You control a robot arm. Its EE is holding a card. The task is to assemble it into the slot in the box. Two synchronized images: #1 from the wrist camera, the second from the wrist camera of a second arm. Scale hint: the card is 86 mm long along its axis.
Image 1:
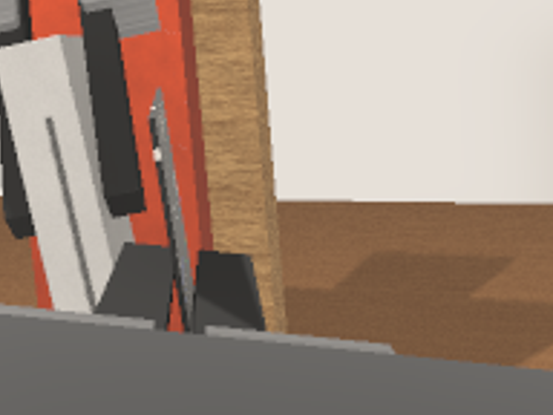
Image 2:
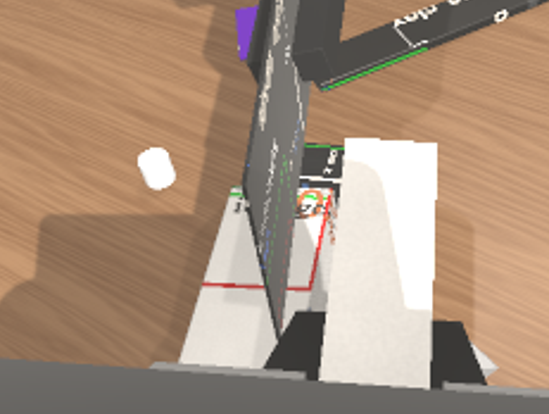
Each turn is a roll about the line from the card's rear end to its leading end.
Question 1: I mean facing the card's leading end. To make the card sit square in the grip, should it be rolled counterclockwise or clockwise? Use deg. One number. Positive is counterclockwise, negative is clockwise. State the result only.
15
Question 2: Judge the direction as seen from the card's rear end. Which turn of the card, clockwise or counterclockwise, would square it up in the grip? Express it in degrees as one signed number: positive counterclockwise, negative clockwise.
-15
